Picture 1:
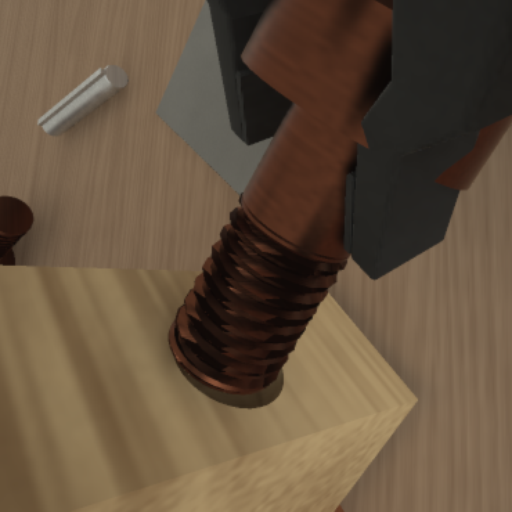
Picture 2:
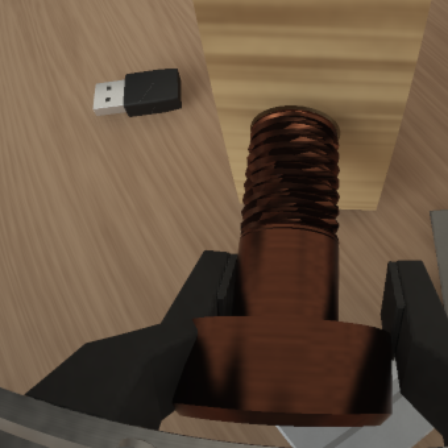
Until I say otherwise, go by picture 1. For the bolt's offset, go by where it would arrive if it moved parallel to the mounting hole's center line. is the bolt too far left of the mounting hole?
yes

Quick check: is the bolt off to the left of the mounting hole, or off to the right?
It's off to the left.

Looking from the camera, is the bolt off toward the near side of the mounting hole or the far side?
Near side

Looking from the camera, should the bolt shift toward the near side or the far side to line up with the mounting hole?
Far side
